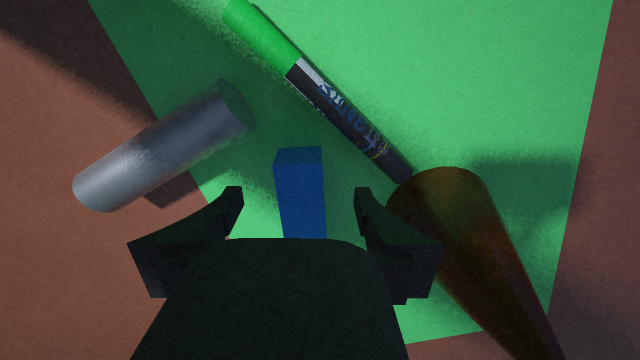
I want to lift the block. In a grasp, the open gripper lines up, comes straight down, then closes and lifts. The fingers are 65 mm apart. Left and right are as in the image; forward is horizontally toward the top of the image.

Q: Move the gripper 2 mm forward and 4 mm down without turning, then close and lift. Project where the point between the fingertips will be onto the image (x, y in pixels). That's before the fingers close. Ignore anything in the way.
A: (299, 189)

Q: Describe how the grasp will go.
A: The fingers miss it, and close on air.
